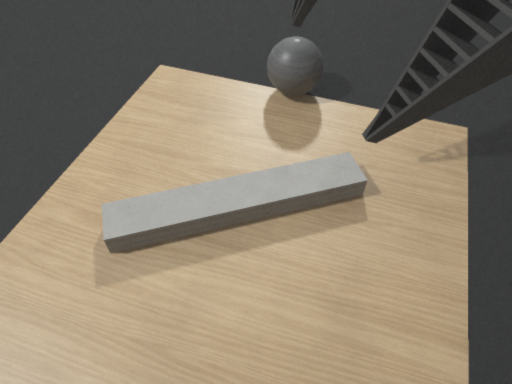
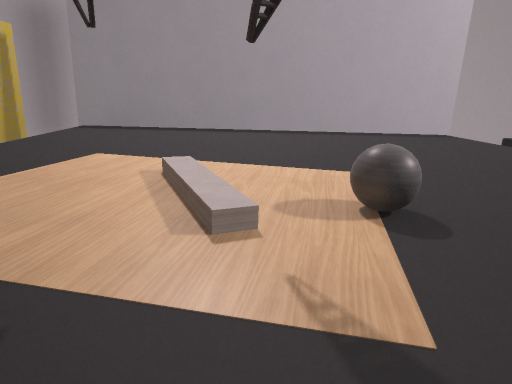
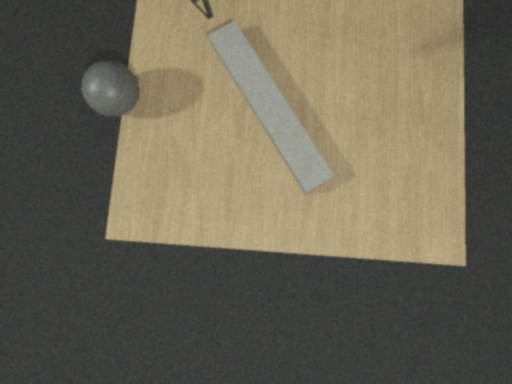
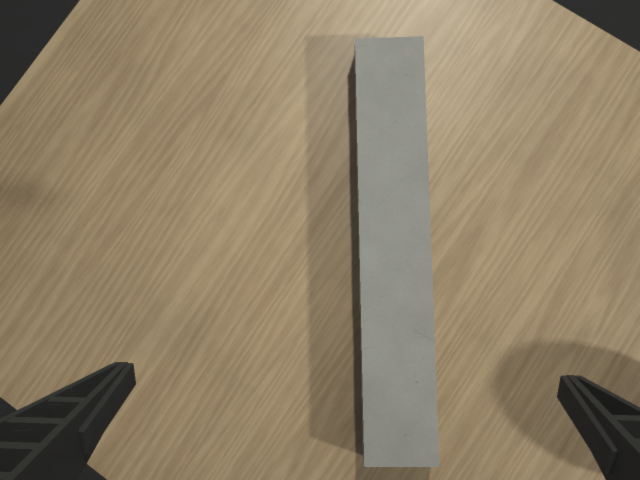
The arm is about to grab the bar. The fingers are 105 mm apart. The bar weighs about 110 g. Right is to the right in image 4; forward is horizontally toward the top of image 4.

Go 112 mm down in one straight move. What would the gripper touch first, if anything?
Nothing
